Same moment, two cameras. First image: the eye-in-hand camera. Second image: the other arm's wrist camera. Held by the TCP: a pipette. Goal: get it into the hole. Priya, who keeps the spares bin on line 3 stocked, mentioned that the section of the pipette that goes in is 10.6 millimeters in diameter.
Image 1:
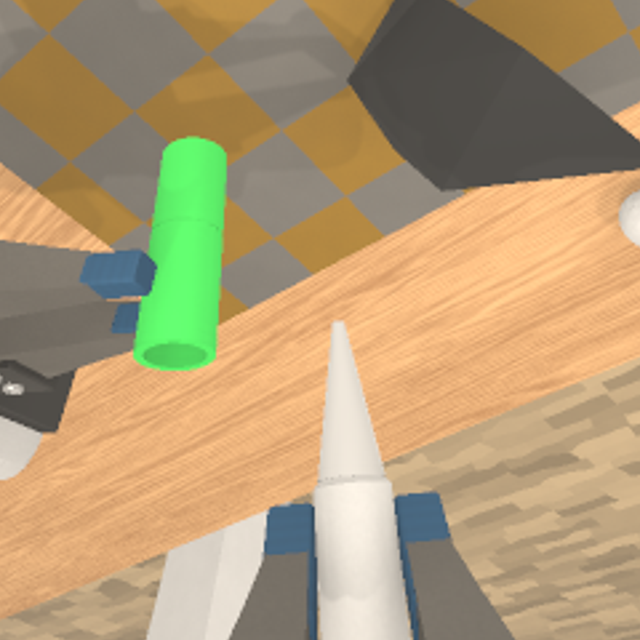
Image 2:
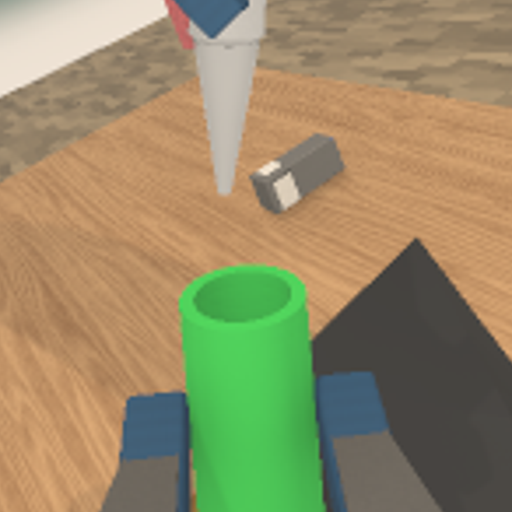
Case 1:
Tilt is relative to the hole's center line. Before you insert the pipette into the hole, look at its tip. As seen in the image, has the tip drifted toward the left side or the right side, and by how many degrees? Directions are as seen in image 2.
The left side, 6 degrees
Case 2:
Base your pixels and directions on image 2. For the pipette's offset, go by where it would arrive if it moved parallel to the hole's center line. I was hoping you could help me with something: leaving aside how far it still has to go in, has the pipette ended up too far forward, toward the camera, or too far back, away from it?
back
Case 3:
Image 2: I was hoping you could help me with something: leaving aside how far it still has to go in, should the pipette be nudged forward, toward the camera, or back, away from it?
forward
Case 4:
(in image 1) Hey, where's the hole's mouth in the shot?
(175, 355)
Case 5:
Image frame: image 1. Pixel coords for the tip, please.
(338, 322)
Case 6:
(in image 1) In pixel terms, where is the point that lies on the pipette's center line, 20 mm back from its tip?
(348, 445)
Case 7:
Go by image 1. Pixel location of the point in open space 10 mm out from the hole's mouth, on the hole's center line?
(169, 410)
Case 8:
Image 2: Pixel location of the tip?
(224, 192)
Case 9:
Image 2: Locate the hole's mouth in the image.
(242, 295)
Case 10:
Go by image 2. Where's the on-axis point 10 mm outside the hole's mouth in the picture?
(235, 213)
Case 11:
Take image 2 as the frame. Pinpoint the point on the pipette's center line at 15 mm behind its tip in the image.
(225, 100)
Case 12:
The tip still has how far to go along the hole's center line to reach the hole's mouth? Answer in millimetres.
0.3 mm
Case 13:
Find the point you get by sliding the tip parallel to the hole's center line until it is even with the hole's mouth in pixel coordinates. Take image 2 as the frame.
(224, 193)
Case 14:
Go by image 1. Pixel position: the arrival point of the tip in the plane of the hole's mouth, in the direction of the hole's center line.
(338, 321)
